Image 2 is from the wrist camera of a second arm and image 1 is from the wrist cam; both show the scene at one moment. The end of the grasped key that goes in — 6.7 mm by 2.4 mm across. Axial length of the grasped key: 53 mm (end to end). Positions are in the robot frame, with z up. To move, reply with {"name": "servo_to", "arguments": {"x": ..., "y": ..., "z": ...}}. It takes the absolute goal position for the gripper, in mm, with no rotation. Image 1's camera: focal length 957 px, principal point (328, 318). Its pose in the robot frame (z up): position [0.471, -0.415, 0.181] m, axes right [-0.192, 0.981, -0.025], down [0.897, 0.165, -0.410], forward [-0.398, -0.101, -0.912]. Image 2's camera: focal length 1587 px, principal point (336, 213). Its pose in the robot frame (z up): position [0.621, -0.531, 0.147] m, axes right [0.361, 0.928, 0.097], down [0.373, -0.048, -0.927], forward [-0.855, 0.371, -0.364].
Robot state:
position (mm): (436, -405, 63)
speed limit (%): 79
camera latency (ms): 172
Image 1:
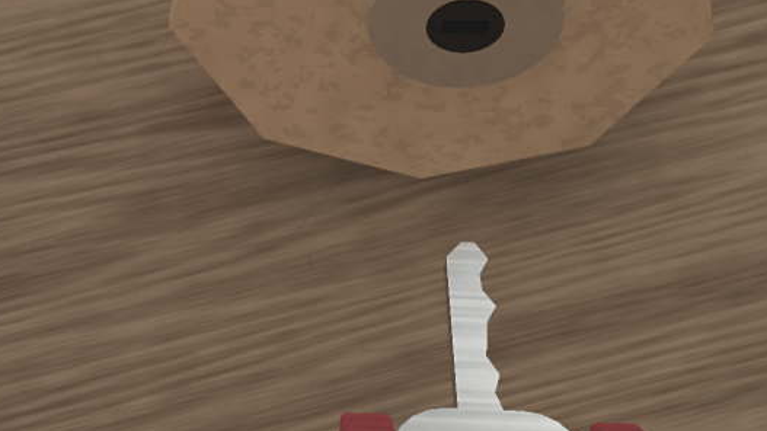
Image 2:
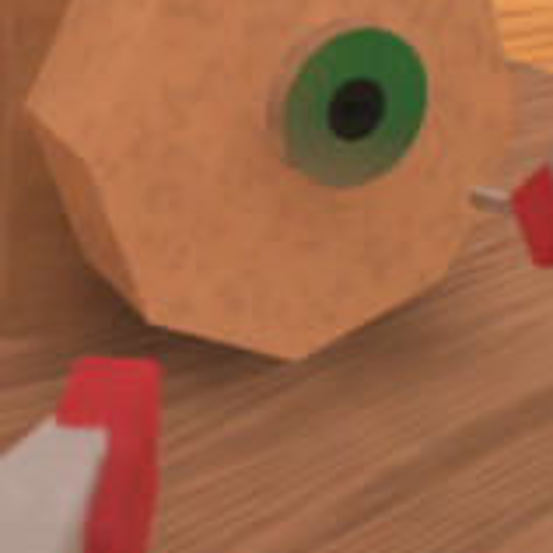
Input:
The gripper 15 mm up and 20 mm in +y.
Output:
{"name": "servo_to", "arguments": {"x": 436, "y": -385, "z": 78}}
